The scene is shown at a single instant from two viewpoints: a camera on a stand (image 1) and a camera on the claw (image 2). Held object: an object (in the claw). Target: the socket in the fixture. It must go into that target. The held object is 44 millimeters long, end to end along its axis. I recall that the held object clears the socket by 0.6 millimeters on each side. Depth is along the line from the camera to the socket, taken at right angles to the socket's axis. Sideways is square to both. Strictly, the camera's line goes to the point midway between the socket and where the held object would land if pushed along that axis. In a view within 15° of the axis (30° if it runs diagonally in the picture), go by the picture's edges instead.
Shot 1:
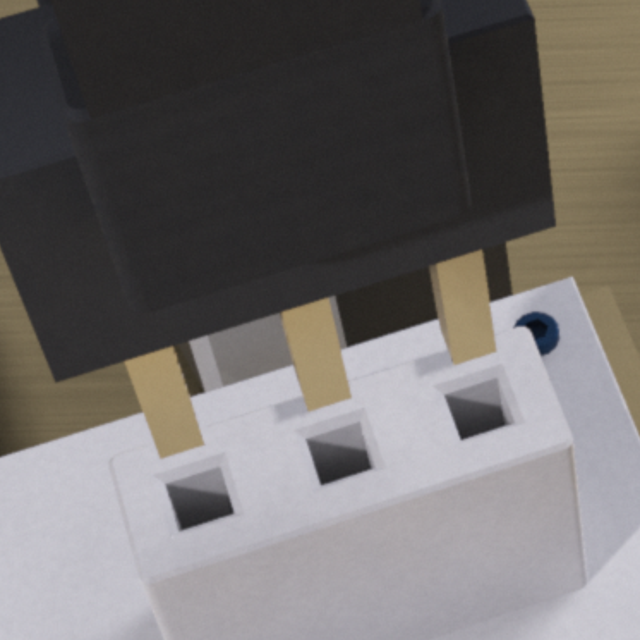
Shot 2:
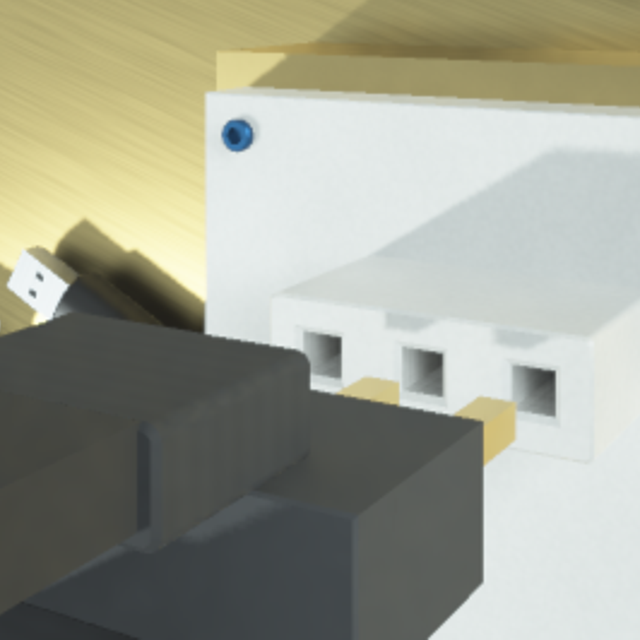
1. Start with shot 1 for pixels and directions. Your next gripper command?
It's lined up and straight, so guide it straight in.

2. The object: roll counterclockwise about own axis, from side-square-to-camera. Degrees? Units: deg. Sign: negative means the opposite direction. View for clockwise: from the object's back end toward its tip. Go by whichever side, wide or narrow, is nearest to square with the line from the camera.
4
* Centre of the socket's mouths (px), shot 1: [339, 449]
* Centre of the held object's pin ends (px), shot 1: [324, 386]
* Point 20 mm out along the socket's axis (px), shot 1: [305, 314]
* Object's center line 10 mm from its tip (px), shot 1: [306, 317]
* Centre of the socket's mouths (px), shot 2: [420, 373]
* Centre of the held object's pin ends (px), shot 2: [382, 396]
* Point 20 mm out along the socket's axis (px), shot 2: [335, 424]
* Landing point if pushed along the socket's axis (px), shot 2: [420, 373]
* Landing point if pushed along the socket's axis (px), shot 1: [339, 449]
